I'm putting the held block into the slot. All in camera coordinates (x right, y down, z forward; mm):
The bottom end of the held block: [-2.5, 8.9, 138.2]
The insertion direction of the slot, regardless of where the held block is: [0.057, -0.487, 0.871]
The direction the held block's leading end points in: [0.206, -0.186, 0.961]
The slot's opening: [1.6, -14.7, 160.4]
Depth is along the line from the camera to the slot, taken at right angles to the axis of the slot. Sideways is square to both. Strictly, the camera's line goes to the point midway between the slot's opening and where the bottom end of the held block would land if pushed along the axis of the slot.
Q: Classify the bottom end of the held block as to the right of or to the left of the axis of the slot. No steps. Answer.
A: left

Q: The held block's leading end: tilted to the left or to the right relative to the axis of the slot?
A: right

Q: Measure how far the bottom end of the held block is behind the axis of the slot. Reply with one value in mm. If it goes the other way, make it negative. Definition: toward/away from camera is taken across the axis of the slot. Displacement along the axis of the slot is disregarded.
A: 9.9

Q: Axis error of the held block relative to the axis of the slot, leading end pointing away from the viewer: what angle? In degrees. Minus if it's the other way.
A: 17
